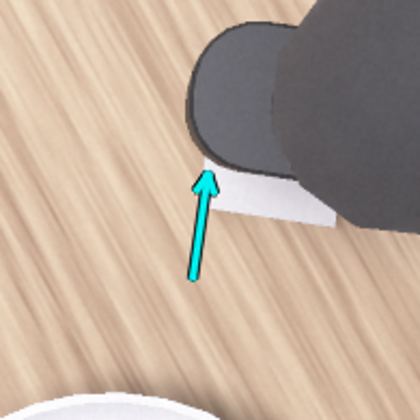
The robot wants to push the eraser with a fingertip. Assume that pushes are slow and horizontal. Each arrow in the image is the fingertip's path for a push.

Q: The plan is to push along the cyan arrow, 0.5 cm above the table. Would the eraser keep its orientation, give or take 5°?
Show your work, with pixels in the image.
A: The push goes from (192, 277) to (208, 174).
In the image, it goes mostly up.
The center of mass is at (269, 189).
The push's line passes left of the center of mass.
Pushing up, left of the center of mass, turns it clockwise.
Answer: No.
